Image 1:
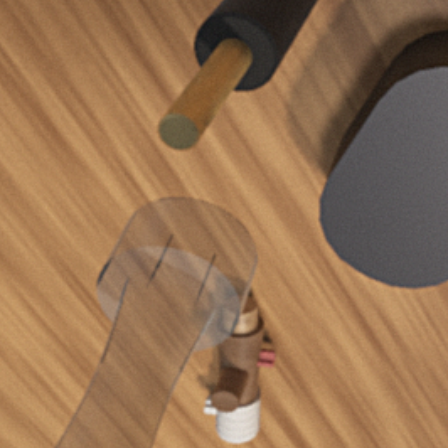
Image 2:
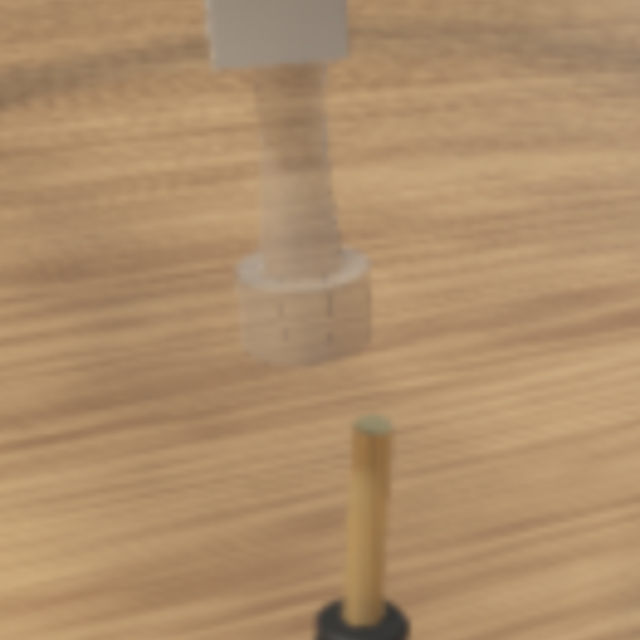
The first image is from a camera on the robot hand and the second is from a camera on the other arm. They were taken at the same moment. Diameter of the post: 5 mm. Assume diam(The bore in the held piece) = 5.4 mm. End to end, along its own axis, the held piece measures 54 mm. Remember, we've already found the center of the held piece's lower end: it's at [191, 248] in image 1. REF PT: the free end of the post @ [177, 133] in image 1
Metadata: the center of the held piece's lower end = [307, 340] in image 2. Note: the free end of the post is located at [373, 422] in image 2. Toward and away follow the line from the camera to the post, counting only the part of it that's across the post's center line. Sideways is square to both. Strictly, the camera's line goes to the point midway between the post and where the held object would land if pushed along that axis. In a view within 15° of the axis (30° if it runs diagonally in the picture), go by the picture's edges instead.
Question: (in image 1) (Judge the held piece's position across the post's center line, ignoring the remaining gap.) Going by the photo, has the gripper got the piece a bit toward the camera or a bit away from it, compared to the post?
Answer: A bit away from the camera, 4.8 mm.
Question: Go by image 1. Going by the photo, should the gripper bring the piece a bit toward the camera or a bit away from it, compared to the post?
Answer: A bit toward the camera, 4.8 mm.
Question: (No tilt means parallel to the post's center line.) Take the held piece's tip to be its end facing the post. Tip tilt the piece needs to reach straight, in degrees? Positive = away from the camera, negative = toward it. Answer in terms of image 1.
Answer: +5.0°
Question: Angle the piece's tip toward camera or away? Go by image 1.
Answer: away
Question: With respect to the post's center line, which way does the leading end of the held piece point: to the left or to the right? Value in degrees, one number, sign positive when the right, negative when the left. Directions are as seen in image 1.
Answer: -4.0
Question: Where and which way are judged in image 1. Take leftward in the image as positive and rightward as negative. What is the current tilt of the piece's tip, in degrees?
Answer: 4.0°
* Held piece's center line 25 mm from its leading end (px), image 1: [121, 413]
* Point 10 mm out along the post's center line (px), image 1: [150, 171]
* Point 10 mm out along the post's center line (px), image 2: [378, 346]
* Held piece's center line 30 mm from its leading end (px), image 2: [290, 87]
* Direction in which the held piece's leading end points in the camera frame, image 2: [0.02, 0.91, 0.42]
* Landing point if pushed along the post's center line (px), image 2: [303, 437]
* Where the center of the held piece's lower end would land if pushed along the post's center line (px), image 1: [220, 197]
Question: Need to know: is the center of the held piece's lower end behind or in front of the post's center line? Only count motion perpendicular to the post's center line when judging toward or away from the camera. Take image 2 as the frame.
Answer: In front
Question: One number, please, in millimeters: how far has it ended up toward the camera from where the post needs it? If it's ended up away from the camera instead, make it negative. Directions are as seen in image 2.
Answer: +4.8 mm
